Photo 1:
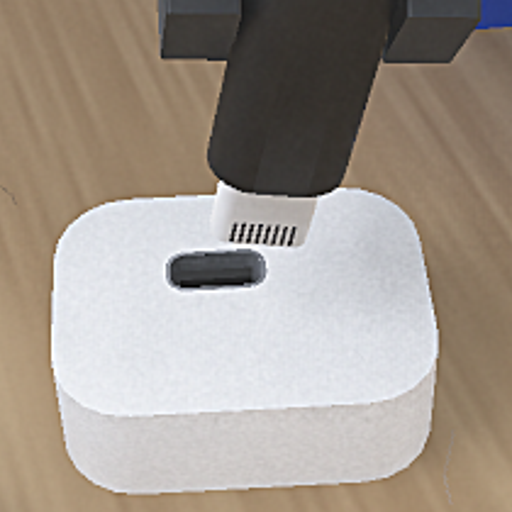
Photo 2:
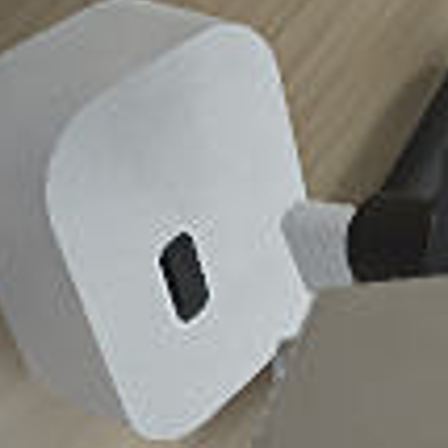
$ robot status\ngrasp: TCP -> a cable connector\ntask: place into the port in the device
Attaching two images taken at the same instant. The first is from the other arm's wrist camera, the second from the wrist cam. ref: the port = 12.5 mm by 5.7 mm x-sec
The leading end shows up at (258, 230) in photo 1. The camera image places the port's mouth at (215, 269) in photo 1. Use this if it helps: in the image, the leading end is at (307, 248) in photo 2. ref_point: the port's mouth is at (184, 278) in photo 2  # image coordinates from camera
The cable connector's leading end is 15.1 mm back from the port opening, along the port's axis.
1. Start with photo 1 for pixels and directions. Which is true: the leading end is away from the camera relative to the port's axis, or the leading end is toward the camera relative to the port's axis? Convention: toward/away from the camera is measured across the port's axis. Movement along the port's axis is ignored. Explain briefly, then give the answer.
Photo 1: leading end at (258, 230), port at (215, 269)
Photo 2: leading end at (307, 248), port at (184, 278)
Let g be the gap along the axis, d the offset away from photo 1's camera, and s the offset to the right in photo 1
s ≈ 5.7 mm
In photo 1 it looks 4.7 mm out along the axis: 0.64 g + 0.77 d - 0.02 s = 4.7
In photo 2 it looks 11.3 mm out along the axis: 0.76 g - 0.42 d - 0.5 s = 11.3
Solving: g = 15.1 mm, d = -6.3 mm
Final answer: toward

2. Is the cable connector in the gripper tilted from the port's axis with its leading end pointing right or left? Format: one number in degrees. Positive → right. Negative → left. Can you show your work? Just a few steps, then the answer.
Leading end at (258, 230)
30 mm back along its center line: (304, 54)
If it were straight, that would be at (253, 54)
The difference has a component of 50.6 px right
At about 8.85 px/mm, that's 50.6 / 8.85 = 5.7 mm
Its rear end leans asin(5.7 / 30) = 11° that way, so its leading end points left
Final answer: -11

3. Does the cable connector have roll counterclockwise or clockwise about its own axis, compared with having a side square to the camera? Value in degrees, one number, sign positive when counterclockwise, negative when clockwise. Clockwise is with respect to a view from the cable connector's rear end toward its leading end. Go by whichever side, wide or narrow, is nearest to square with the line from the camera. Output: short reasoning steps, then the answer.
Across its leading end, its midline runs from (210, 226) to (305, 233)
Square to the camera, that would run from (211, 217) to (305, 243)
So it's rolled about 15° counterclockwise
Final answer: 15
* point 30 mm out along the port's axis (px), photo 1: (207, 111)
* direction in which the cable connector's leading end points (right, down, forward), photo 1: [-0.14, 0.75, 0.64]
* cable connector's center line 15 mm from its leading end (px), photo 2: (405, 264)
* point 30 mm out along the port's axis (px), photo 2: (382, 355)
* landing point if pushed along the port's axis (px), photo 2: (211, 214)
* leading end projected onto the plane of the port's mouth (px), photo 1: (259, 306)
